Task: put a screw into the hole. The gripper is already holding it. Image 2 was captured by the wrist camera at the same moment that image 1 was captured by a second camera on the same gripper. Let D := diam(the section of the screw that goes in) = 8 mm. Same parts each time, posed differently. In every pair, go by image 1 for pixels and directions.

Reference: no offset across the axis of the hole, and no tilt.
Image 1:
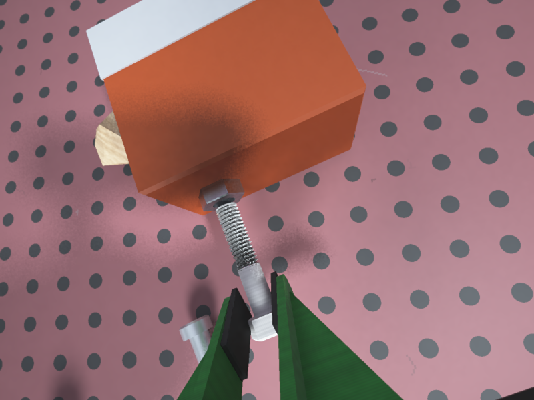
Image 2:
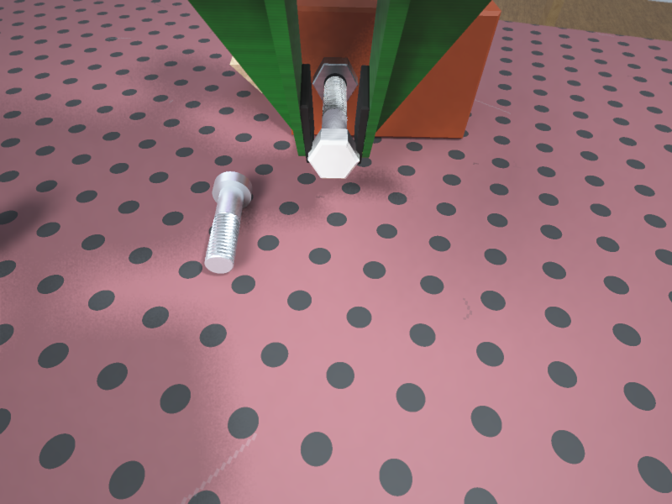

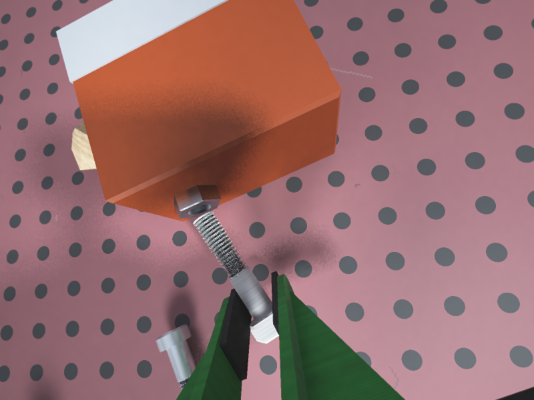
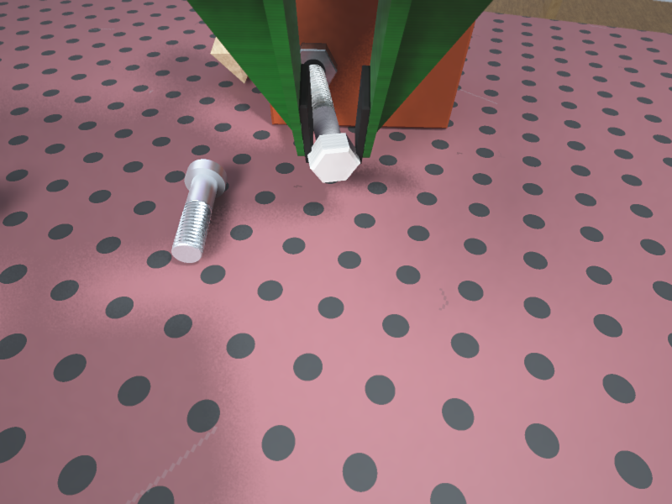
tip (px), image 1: [202, 217]

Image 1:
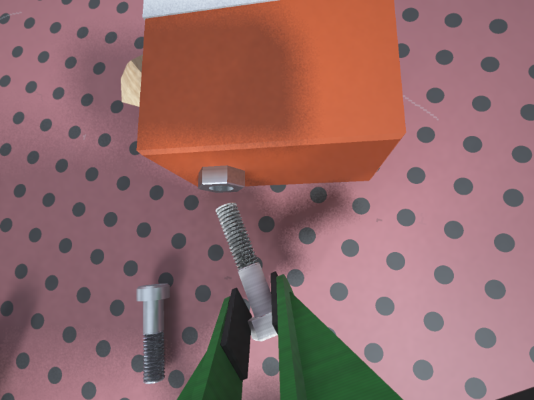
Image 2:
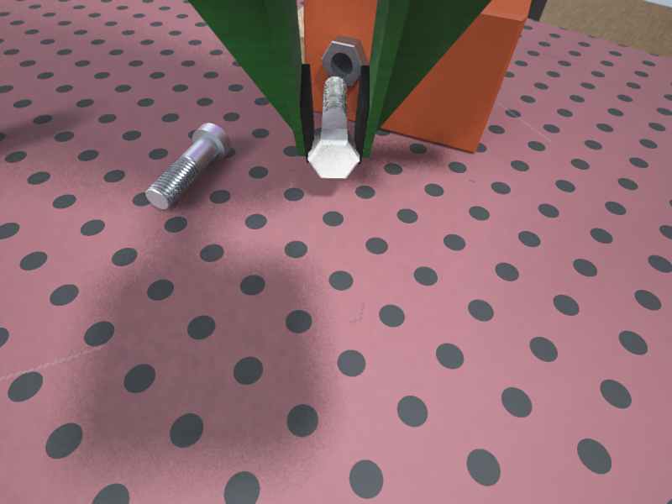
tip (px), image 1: [225, 206]

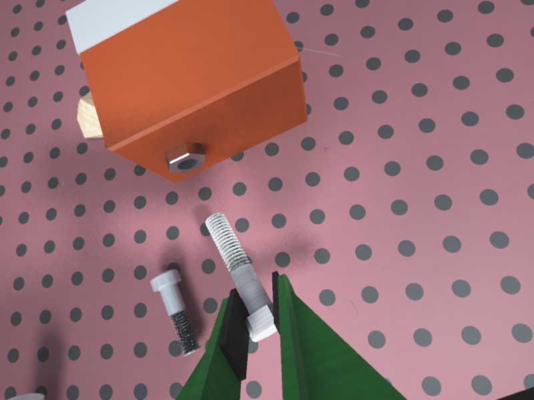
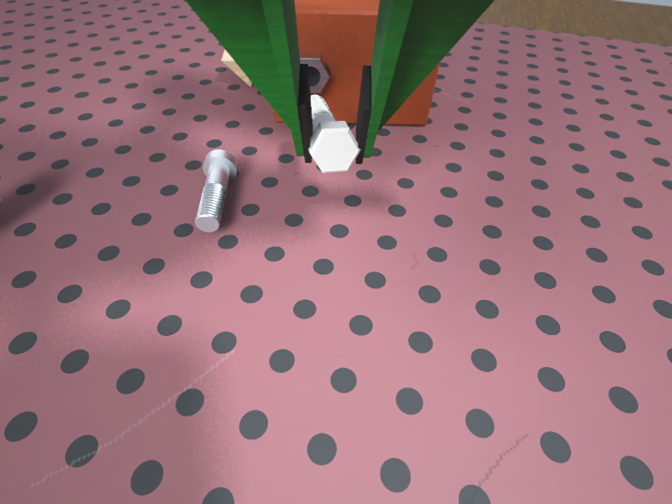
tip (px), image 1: [214, 218]
